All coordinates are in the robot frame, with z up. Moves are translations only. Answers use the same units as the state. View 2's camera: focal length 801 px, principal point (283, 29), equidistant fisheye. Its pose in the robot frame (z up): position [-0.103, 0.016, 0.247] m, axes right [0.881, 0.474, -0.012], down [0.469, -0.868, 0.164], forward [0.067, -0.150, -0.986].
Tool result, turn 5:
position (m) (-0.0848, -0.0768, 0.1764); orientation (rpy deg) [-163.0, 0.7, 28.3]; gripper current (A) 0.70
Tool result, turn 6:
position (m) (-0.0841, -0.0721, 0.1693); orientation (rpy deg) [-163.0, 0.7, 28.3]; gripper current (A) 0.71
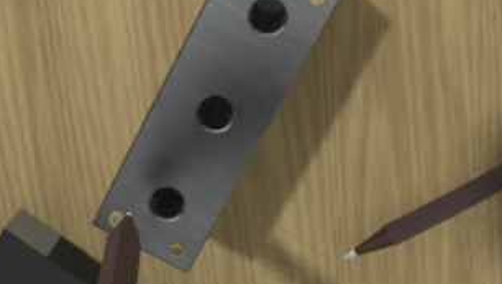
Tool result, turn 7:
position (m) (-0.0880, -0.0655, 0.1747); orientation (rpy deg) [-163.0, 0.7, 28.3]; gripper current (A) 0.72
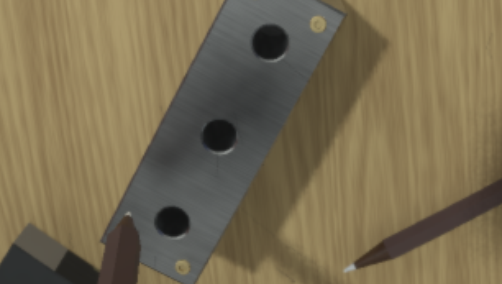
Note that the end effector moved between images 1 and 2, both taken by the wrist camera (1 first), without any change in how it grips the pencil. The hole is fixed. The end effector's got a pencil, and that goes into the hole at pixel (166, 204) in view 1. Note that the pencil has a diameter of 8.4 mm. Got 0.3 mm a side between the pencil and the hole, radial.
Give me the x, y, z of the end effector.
(-0.0880, -0.0655, 0.1747)
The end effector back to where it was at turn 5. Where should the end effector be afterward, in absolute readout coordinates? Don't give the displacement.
(-0.0848, -0.0768, 0.1764)
